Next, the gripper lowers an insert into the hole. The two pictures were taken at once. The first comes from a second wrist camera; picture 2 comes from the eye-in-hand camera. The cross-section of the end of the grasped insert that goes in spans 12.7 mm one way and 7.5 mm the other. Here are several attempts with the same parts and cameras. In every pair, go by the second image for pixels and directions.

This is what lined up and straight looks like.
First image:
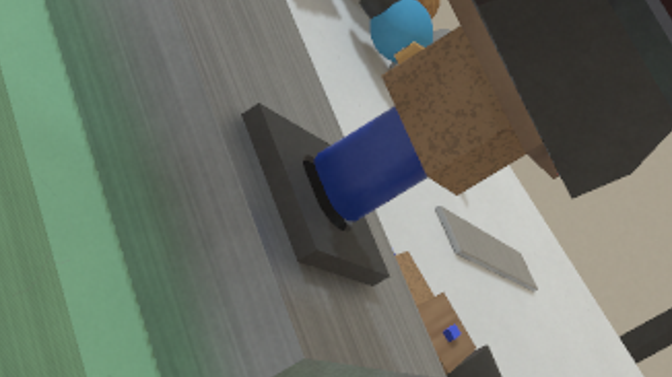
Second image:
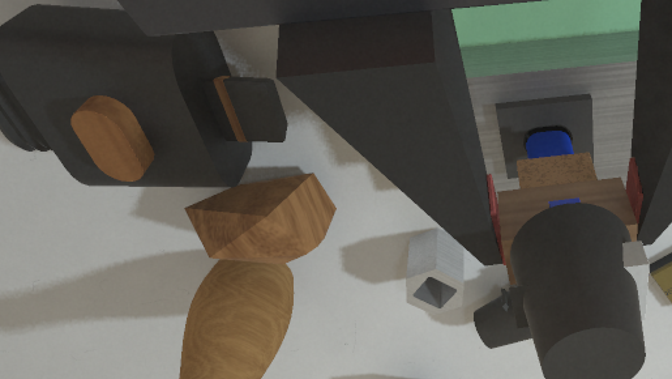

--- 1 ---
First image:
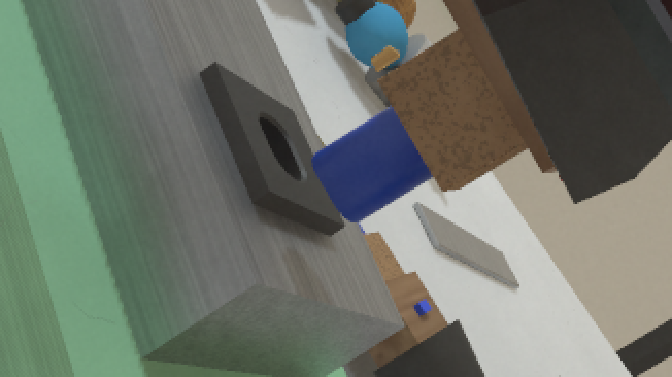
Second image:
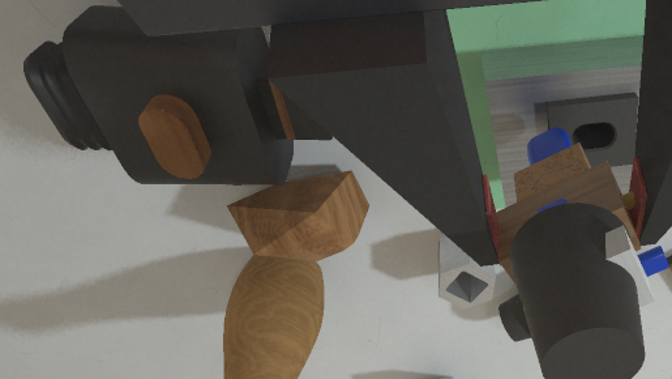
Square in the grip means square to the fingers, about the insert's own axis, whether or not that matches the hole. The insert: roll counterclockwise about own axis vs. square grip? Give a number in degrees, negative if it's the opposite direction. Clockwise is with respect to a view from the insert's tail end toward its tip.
+21
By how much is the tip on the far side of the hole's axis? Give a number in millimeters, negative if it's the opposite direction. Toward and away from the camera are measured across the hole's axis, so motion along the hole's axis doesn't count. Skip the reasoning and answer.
-7
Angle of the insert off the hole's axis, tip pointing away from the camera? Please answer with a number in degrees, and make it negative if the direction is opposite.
+1
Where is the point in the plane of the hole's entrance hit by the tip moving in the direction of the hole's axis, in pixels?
(544, 132)
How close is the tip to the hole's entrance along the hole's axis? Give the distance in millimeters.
7 mm

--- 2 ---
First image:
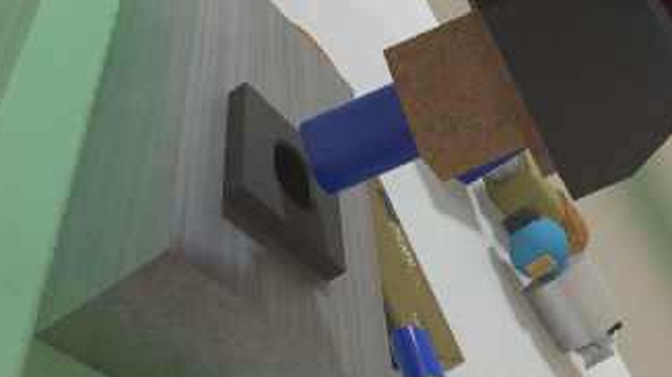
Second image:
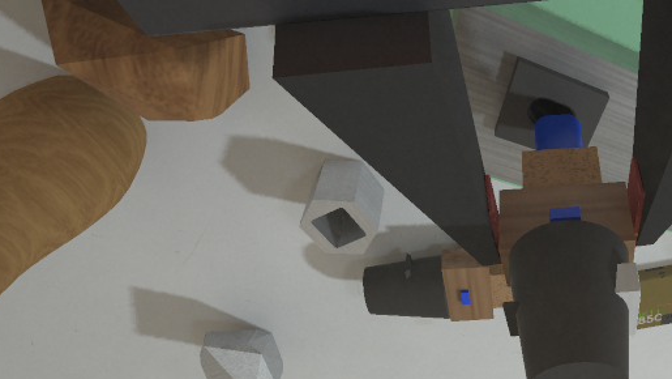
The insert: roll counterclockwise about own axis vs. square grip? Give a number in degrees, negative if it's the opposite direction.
0
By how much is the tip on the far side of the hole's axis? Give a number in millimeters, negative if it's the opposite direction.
+1
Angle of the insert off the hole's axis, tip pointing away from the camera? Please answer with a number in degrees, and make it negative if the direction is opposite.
-8
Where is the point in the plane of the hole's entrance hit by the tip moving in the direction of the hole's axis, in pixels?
(556, 120)
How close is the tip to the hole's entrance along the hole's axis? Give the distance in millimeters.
4 mm
